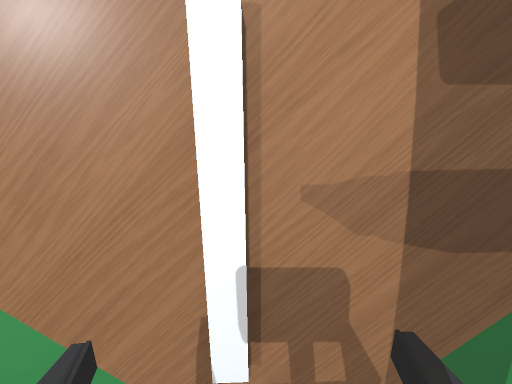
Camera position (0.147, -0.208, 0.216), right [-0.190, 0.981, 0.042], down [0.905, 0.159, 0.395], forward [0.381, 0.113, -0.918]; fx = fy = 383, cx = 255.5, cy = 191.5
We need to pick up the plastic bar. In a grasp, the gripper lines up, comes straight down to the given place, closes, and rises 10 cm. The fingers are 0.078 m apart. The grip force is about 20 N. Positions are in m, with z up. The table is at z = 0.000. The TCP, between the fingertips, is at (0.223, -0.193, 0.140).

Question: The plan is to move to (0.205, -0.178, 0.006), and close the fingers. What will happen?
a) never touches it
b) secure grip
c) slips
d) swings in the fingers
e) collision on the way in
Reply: e
